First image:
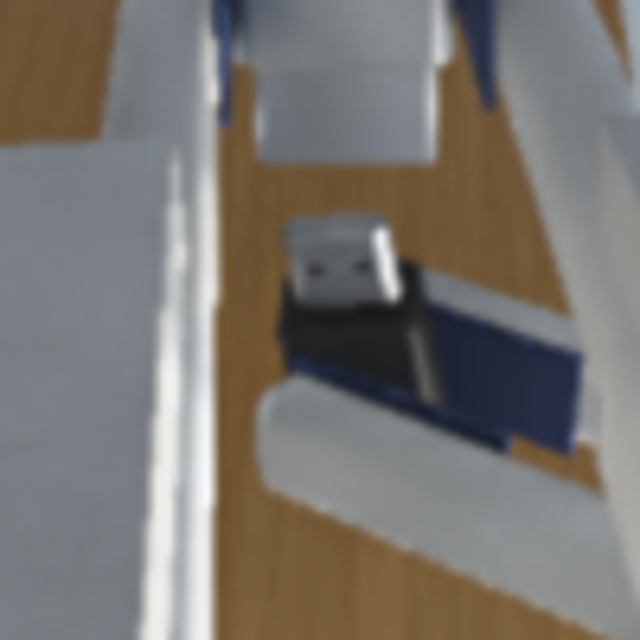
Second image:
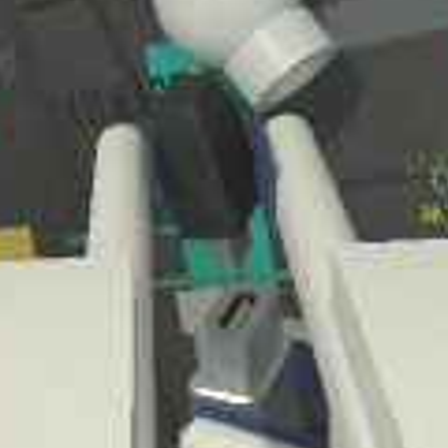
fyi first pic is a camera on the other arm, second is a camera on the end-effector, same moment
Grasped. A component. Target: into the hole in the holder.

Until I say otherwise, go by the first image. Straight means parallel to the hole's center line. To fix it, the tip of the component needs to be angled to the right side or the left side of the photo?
It needs to be angled to the right side.

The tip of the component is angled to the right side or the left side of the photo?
It is angled to the left side.

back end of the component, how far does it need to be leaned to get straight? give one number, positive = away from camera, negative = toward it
-9°

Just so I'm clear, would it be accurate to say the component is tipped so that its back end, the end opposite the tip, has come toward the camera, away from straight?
No

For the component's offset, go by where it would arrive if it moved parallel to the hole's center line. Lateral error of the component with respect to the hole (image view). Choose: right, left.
Left

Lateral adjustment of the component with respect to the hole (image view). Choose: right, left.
Right
